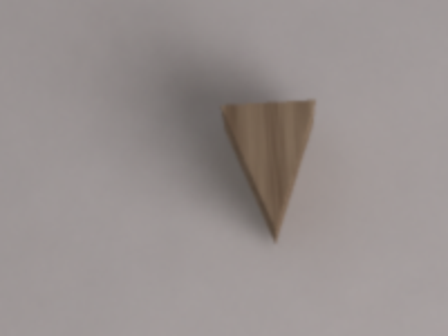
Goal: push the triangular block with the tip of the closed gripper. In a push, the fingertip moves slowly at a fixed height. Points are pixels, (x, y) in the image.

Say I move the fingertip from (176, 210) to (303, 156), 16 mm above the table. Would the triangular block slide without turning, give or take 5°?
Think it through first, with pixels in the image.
In the image, it goes mostly right.
The center of mass is at (270, 155).
The push's line passes below the center of mass.
Pushing right, below the center of mass, turns it counterclockwise.
Answer: No.
